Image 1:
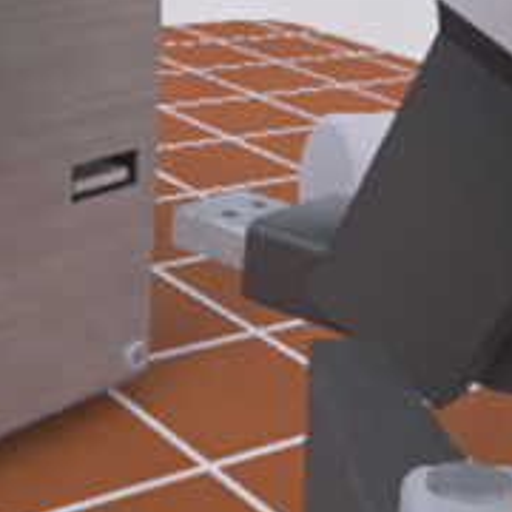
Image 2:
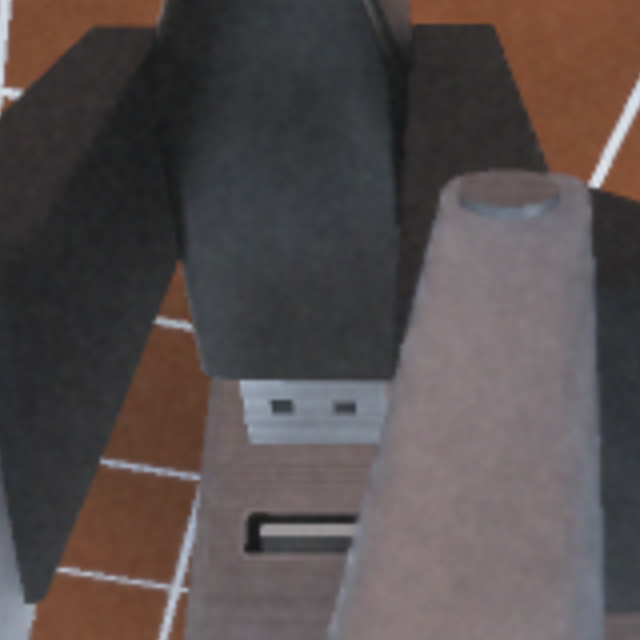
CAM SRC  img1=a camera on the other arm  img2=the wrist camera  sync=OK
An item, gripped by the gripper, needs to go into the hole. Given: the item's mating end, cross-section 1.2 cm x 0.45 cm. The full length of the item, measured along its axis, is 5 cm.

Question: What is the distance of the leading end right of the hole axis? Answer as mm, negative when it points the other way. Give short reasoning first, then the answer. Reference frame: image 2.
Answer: Leading end at [319, 425], hole at [307, 533]
Gap along the axis ≈ 18.3 mm
Pushed straight in, it lands at [331, 533]
Its miss has a component of 23.2 px right
Scale that way ≈ 10.15 px/mm
Offset = 23.2 / 10.15 = 2.3 mm
Answer: 2.3
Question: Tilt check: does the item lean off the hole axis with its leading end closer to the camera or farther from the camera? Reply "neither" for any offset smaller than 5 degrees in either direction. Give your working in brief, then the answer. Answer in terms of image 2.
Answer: If it were straight, the item would be seen about 36° from end-on
It's seen about 36° from end-on
Its tail end leans 36 - 36 = 0°
Answer: neither
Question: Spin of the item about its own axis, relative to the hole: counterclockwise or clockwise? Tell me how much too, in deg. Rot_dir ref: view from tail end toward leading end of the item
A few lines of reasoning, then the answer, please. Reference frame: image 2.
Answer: Across its leading end, its midline runs from [251, 424] to [386, 425]
Matched to the hole, that would run from [251, 425] to [387, 425]
So it's rolled about 1° clockwise
Answer: 1 degree clockwise
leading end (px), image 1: [204, 215]
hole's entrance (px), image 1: [105, 175]
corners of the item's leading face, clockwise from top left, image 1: [172, 207], [237, 187], [234, 223], [169, 245]
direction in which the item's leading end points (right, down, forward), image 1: [-0.77, -0.36, 0.54]
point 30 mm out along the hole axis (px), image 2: [282, 342]
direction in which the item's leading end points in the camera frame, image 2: [0.00, 0.72, 0.69]
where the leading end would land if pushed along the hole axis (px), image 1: [92, 178]
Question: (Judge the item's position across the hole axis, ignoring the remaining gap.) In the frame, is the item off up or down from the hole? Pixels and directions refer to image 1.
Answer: down
